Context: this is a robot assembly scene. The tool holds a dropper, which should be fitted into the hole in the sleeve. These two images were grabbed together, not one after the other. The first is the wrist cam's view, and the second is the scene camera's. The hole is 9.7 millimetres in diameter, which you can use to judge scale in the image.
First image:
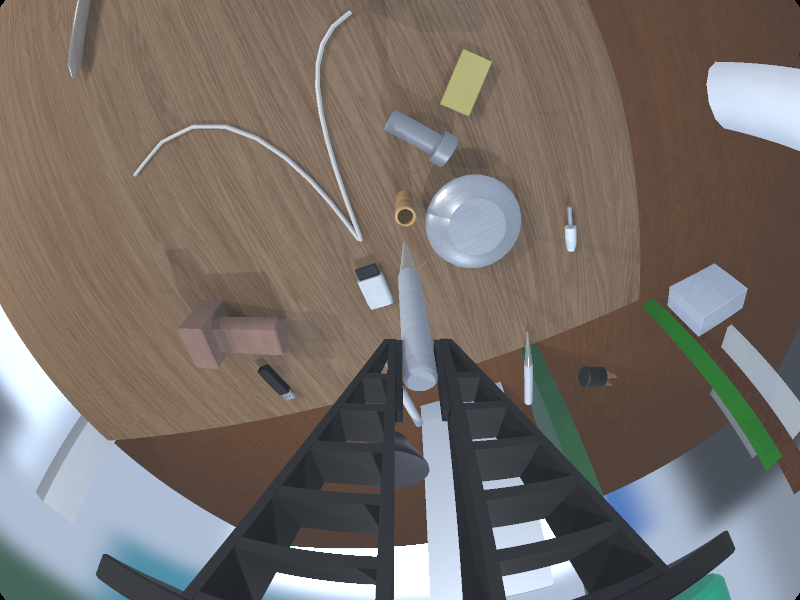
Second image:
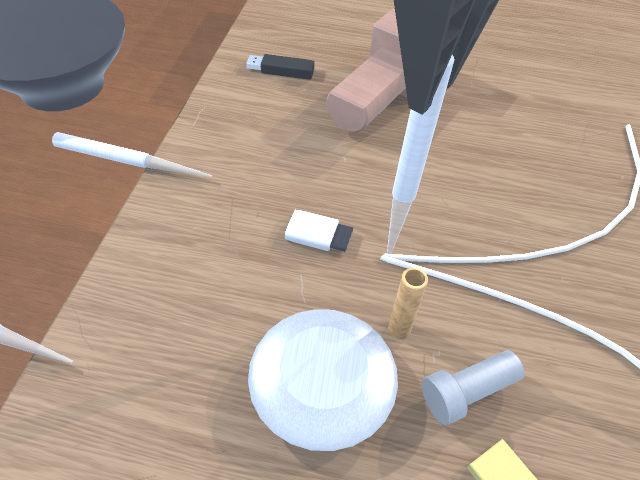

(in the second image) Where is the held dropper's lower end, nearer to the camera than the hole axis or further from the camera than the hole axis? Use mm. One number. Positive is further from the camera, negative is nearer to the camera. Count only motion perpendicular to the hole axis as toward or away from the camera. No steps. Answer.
5.8

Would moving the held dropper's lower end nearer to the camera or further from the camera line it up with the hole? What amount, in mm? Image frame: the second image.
5.8 mm nearer

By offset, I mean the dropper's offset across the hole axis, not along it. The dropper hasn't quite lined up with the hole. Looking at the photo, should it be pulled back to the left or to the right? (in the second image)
It should be pulled back to the right.

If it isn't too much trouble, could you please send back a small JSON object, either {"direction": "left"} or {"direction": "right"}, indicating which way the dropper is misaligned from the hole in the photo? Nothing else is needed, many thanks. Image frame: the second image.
{"direction": "left"}

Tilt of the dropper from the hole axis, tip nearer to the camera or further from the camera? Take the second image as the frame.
Further

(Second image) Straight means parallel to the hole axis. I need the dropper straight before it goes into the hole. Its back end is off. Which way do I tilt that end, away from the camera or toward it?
Away from the camera.

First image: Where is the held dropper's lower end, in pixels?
(404, 243)

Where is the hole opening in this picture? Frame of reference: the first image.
(405, 216)

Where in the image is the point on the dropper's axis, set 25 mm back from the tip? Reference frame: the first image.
(406, 259)

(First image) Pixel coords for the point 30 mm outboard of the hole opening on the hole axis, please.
(406, 233)

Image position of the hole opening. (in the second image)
(415, 277)

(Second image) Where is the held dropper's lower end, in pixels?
(388, 256)

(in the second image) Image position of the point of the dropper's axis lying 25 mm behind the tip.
(396, 225)

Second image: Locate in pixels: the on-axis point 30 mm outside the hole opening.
(426, 239)

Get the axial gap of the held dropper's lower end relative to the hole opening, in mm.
3.2

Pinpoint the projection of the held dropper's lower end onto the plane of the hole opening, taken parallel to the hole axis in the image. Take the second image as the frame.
(387, 260)

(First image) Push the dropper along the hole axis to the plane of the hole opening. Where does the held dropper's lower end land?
(404, 241)
